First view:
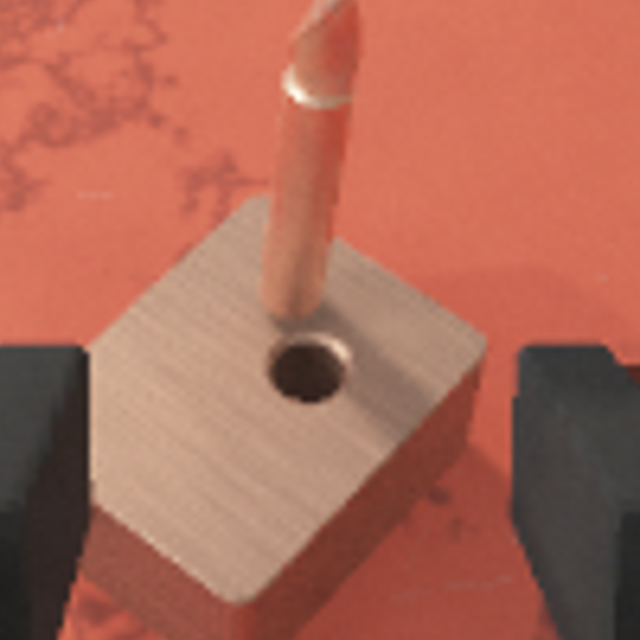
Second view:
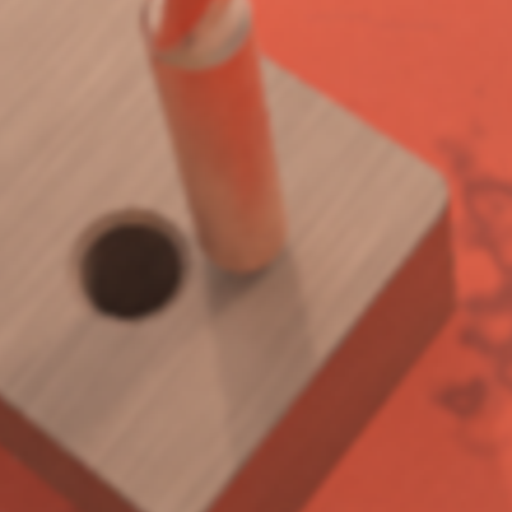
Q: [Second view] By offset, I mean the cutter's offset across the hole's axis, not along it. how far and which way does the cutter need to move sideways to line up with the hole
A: 11.2 mm left

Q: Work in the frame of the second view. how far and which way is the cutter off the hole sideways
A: 11.2 mm right

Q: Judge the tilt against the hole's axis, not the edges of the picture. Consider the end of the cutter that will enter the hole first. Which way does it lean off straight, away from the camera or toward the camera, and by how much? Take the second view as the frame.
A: Away from the camera, 3°

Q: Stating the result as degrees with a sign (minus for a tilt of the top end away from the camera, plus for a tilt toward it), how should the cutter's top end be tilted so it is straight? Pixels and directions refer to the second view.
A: -3°
